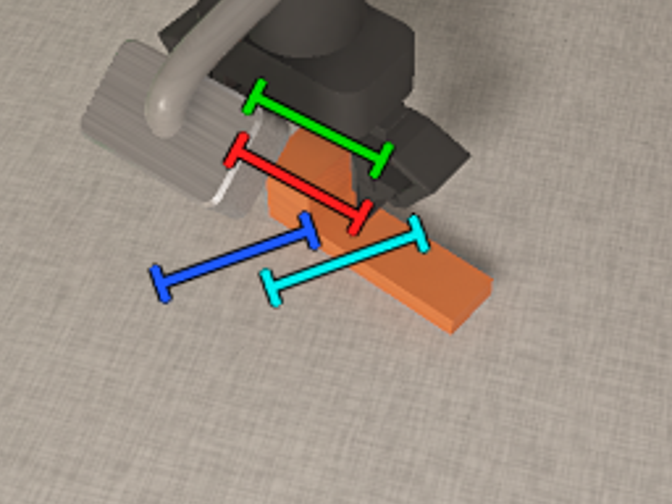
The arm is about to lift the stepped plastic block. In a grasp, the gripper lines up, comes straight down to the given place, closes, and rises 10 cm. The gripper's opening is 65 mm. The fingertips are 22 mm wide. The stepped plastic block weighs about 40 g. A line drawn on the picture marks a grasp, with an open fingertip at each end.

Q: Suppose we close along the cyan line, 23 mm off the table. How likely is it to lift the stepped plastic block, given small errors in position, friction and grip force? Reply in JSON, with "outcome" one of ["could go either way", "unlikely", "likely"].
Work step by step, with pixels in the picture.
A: Open fingertips: (270, 287) and (418, 233)
Way in: clear.
Between the pads: nothing. They close 13 mm short of it.
Answer: {"outcome": "unlikely"}
